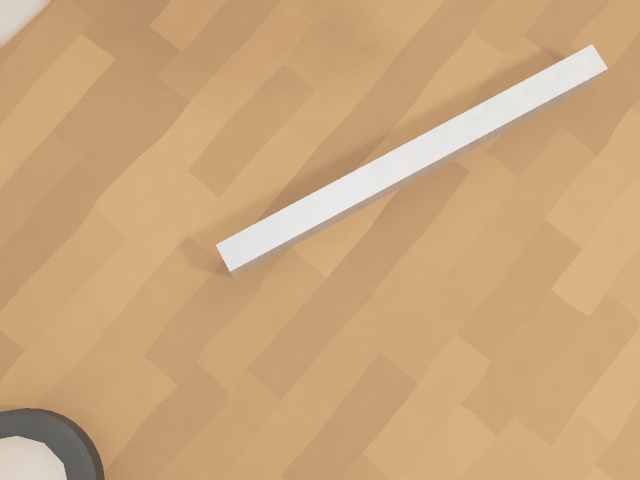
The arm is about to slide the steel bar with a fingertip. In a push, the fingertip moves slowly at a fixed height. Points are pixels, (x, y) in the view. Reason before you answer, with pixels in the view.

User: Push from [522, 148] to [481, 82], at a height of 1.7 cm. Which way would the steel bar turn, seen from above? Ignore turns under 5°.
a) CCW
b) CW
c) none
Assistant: Center of mass: [412, 161]
Looking along the push, its line passes 6.0 cm right of the center of mass.
Pushing on the right turns it counterclockwise.
Answer: a
